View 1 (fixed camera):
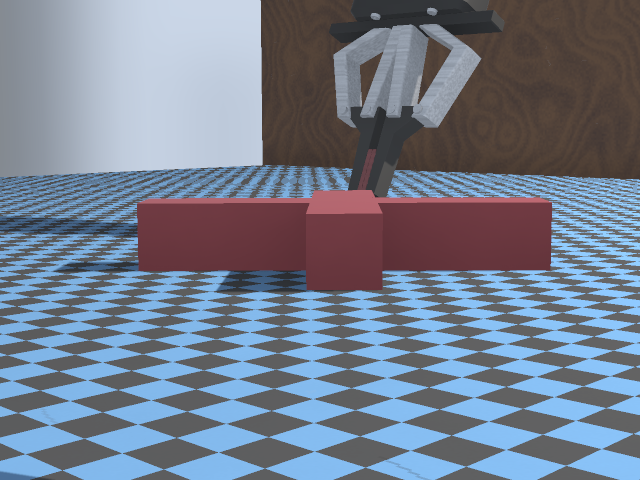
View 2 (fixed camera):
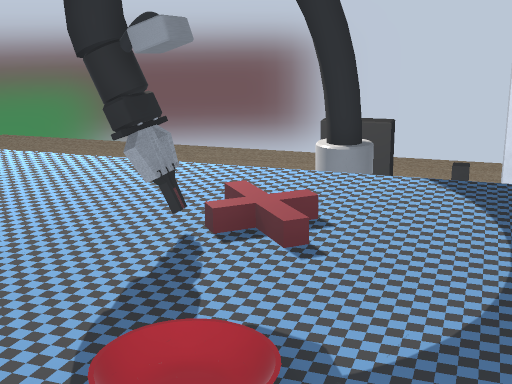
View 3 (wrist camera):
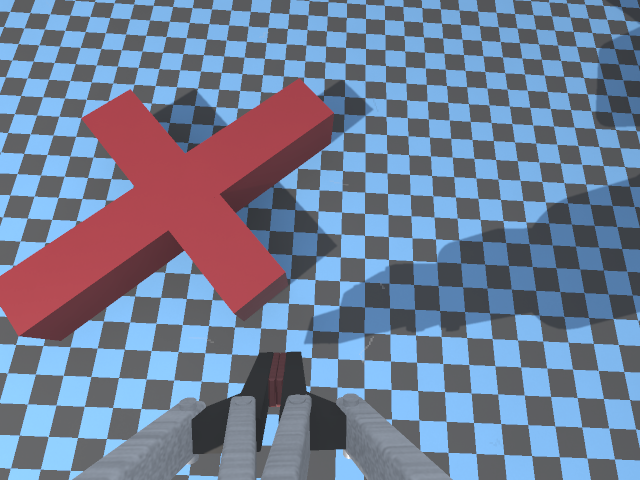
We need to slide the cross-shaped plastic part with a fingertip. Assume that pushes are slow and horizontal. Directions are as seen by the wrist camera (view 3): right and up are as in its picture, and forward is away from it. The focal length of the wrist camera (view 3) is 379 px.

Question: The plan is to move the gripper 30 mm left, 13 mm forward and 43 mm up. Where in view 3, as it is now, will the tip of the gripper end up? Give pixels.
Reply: (213, 252)

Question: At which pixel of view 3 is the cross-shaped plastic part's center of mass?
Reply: (186, 202)

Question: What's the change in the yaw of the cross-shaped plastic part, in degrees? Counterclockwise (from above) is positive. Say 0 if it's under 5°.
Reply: 0

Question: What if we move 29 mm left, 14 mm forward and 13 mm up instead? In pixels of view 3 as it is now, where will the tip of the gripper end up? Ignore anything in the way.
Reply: (215, 322)

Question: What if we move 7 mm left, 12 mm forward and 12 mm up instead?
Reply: (267, 326)
